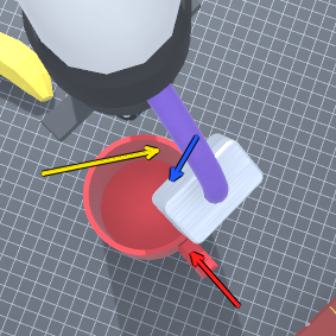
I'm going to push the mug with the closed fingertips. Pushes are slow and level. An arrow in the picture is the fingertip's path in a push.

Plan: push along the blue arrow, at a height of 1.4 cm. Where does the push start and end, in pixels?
From (196, 137) to (172, 179)

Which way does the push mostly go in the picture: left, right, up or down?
down

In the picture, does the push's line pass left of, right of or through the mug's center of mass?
Through it

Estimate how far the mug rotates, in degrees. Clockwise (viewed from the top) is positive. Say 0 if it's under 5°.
0
